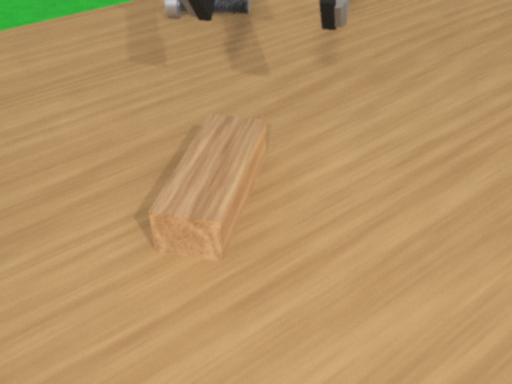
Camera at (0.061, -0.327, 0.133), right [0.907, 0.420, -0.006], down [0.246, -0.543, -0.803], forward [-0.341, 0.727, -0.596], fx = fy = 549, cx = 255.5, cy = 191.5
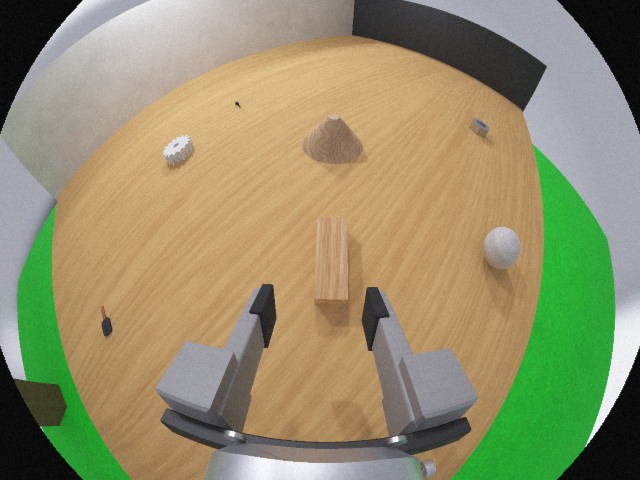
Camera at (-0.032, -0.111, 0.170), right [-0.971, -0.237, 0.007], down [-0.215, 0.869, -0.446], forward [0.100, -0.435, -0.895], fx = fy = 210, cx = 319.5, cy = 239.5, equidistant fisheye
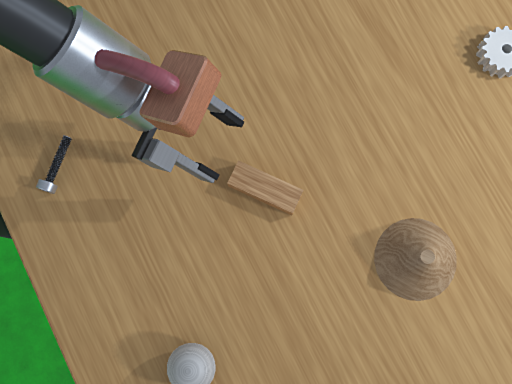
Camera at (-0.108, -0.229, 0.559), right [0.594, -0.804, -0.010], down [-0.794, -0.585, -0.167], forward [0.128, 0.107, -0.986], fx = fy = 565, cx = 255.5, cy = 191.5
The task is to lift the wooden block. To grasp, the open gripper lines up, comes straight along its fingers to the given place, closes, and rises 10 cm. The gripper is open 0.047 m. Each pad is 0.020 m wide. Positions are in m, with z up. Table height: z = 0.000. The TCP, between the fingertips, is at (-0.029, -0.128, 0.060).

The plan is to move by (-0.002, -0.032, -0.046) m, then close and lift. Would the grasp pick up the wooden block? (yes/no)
yes

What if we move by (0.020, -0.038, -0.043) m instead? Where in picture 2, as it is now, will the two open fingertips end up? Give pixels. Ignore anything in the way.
(276, 258) and (335, 260)

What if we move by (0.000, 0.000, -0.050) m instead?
(288, 313) and (350, 314)

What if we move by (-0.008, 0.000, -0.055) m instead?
(299, 316) and (359, 317)
